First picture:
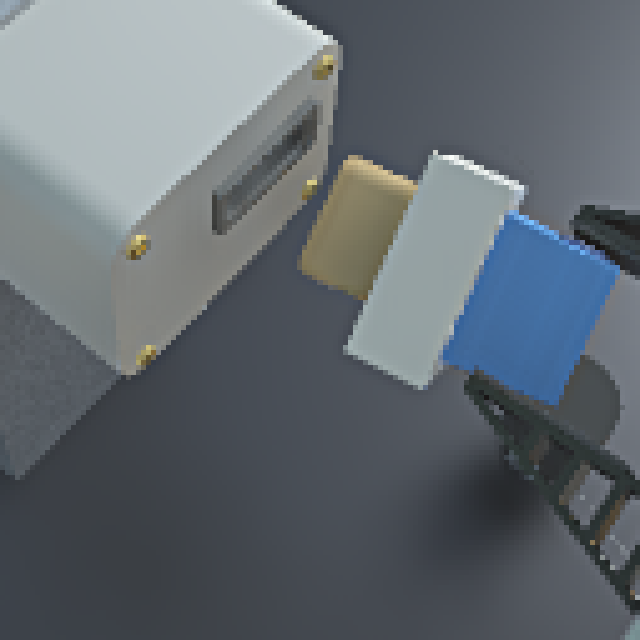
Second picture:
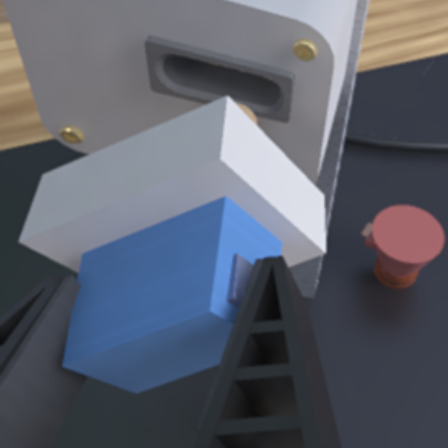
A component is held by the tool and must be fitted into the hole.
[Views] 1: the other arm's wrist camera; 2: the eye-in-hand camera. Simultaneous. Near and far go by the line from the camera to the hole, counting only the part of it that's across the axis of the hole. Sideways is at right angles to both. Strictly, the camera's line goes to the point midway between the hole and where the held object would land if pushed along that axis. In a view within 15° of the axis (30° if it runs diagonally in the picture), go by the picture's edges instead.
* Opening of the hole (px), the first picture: (270, 168)
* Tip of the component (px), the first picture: (324, 212)
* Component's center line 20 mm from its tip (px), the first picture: (438, 265)
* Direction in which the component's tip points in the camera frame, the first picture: [-0.87, -0.40, 0.28]
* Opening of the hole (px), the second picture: (221, 84)
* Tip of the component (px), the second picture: (203, 130)
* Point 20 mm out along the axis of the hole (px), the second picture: (186, 155)
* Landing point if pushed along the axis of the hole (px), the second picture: (221, 92)
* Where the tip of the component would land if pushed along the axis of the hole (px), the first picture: (270, 174)
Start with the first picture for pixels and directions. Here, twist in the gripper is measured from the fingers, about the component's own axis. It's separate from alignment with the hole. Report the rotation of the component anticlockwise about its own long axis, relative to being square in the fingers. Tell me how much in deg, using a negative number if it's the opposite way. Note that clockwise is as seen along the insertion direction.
14
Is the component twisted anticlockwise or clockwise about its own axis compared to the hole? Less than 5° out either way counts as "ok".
Anticlockwise
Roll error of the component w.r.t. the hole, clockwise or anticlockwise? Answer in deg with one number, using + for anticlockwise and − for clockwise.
38
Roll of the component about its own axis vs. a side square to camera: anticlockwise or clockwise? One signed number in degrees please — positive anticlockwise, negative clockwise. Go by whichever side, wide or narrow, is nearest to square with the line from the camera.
7
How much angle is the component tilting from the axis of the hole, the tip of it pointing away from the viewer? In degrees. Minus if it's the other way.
-5
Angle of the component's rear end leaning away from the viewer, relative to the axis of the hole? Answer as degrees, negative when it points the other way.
5
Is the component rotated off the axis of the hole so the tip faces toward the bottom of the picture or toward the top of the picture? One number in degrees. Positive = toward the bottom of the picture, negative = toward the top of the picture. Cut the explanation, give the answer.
10
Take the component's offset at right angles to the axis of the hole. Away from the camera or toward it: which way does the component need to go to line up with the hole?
toward
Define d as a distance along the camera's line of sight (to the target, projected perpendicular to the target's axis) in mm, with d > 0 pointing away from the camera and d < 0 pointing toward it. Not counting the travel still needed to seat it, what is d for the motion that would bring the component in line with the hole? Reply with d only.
-2
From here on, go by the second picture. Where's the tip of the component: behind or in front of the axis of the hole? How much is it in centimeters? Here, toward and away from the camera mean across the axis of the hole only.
0.2 cm behind
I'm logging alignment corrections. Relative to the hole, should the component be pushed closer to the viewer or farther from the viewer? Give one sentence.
It should be pushed closer to the viewer.
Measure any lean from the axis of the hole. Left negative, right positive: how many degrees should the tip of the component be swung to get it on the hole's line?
11°
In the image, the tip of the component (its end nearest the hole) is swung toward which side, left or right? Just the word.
left
